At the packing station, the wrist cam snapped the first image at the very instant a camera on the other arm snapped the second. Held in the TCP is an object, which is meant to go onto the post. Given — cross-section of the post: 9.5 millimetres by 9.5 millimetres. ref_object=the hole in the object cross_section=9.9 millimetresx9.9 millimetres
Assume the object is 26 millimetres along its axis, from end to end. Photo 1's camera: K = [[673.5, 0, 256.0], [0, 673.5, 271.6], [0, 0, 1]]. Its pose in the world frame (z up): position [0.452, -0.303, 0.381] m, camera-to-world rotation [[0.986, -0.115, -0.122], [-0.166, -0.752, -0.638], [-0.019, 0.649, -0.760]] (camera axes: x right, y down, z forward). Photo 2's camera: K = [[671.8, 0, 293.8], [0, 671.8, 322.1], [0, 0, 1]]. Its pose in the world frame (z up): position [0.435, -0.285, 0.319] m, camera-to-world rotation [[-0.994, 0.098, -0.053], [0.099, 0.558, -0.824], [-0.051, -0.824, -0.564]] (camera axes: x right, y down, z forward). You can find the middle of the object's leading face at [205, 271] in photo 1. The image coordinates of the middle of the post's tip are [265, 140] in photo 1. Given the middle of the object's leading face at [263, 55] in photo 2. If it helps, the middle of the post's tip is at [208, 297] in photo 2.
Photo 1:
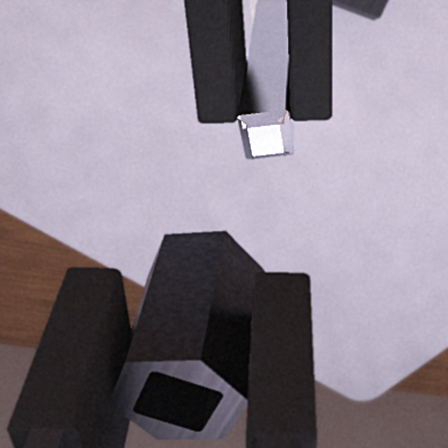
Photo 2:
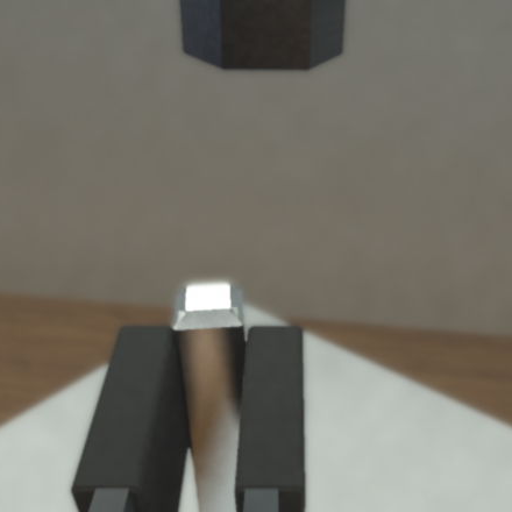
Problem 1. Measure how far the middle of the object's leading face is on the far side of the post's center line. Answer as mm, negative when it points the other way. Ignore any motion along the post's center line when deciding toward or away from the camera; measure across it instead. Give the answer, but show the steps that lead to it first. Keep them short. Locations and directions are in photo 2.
Photo 2: leading end at [263, 55], post at [208, 297]
Photo 1: leading end at [205, 271], post at [265, 140]
Let g be the gap along the axis, d the offset away from photo 2's camera, and s the offset to the right in photo 2
s ≈ 9.0 mm
In photo 2 it looks 28.0 mm out along the axis: 0.85 g + 0.52 d - 0.03 s = 28.0
In photo 1 it looks 21.2 mm out along the axis: 0.5 g + 0.84 d + 0.21 s = 21.2
Solving: g = 30.2 mm, d = 5.0 mm
Final answer: 5.0
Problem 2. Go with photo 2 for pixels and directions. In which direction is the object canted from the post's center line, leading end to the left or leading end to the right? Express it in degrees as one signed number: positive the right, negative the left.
-2
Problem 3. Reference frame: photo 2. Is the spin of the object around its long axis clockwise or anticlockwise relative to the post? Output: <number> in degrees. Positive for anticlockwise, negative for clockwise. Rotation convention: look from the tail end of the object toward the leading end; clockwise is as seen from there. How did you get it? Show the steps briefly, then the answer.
Across its leading end, its midline runs from [204, 47] to [327, 63]
Matched to the post, that would run from [193, 55] to [332, 55]
So it's rolled about 31° clockwise
Final answer: -31
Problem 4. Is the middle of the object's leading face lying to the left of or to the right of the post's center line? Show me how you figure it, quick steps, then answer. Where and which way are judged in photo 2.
Leading end at [263, 55], post at [208, 297]
Gap along the axis ≈ 30.1 mm
Pushed straight on, it lands at [271, 275]
Its miss has a component of 64.4 px to the right
Scale that way ≈ 7.15 px/mm
Offset = 64.4 / 7.15 = 9.0 mm
Final answer: right
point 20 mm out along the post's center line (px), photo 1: [260, 203]
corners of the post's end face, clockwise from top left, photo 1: [241, 124], [283, 119], [289, 156], [248, 160]
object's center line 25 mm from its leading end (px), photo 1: [178, 398]
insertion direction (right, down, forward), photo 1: [0.06, -0.66, 0.75]
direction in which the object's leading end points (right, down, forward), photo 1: [0.09, -0.67, 0.74]
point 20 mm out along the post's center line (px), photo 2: [194, 155]
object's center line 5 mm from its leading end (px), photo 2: [263, 9]
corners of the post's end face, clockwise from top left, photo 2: [180, 284], [235, 281], [237, 311], [178, 314]
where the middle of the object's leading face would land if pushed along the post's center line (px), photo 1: [223, 168]
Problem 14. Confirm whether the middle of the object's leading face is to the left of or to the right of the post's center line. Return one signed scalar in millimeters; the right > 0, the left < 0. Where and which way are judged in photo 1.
-7.2
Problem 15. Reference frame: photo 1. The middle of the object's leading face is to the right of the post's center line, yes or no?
no
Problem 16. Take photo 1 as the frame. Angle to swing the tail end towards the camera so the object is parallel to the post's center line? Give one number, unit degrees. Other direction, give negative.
1
